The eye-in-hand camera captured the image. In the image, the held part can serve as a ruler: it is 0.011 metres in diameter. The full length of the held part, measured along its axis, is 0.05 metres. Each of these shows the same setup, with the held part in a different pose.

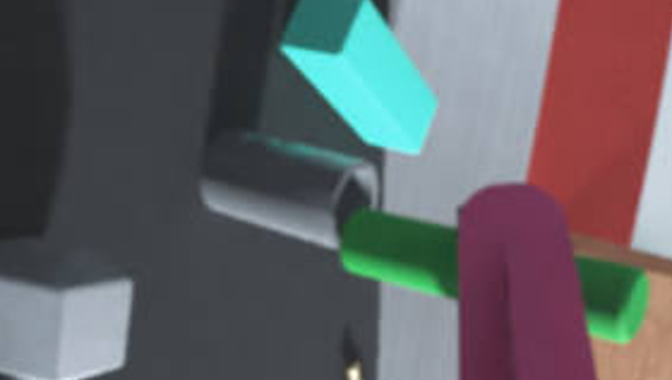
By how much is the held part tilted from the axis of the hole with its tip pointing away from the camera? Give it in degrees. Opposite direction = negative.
9

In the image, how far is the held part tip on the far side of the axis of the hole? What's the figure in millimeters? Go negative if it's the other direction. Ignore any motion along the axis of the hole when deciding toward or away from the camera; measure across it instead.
-1

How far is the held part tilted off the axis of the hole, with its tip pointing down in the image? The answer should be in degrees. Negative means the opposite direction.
2

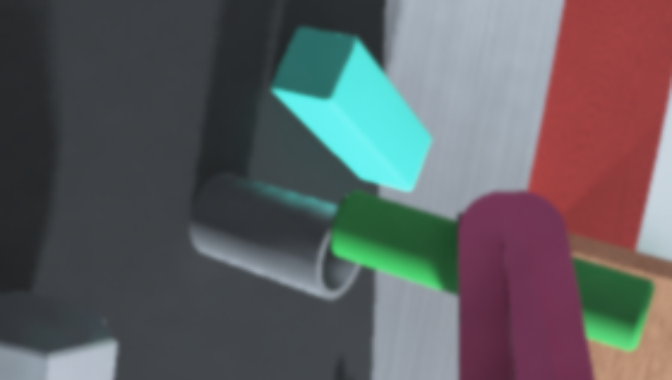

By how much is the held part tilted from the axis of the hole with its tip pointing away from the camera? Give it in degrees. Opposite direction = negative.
-7

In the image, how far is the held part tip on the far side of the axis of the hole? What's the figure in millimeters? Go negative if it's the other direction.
-9

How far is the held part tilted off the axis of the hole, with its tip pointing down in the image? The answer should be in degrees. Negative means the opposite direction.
-1

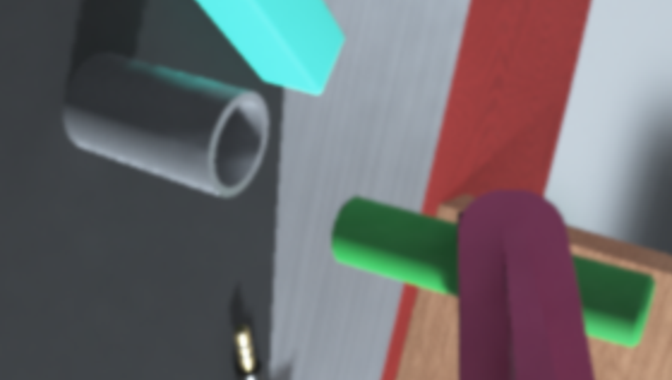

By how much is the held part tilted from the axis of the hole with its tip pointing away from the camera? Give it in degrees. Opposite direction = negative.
2

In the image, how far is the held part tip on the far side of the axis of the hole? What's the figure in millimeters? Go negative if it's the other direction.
21

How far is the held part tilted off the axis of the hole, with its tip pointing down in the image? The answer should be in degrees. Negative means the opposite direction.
2

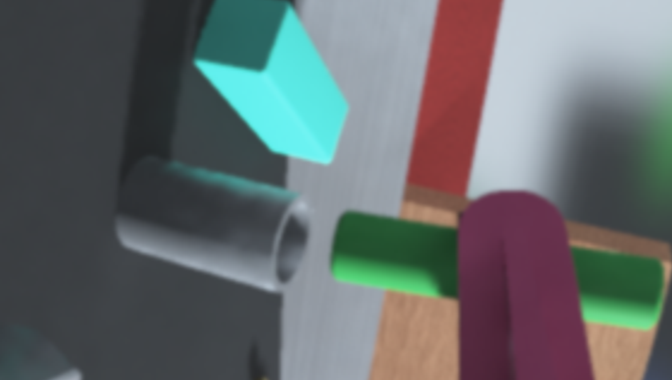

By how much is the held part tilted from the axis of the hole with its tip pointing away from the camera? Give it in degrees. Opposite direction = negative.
-6

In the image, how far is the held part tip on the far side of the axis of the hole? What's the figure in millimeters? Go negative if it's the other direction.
1

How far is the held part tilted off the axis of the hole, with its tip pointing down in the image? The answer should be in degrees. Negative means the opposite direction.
5

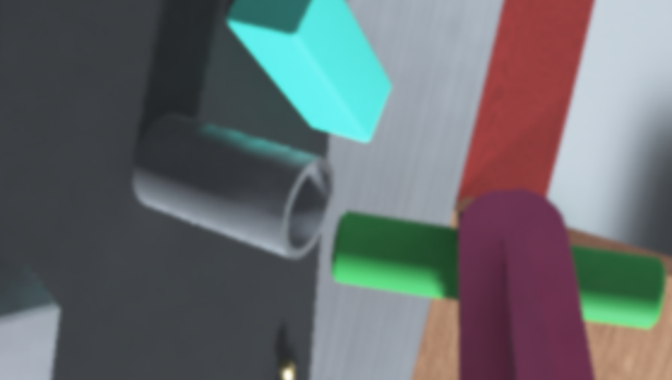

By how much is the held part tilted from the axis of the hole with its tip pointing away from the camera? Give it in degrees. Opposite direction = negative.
-13

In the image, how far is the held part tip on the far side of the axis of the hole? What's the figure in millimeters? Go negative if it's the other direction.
5

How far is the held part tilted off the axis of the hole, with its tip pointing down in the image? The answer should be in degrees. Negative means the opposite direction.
9

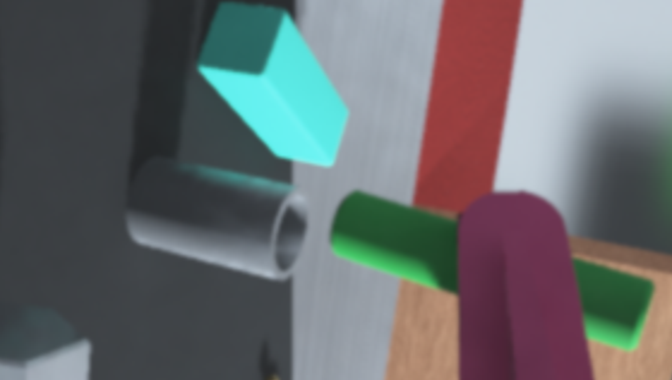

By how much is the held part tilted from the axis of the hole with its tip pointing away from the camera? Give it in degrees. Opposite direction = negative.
3

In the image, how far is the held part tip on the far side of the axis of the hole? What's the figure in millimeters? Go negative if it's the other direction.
-2

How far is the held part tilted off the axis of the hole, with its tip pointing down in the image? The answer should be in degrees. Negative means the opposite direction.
-5
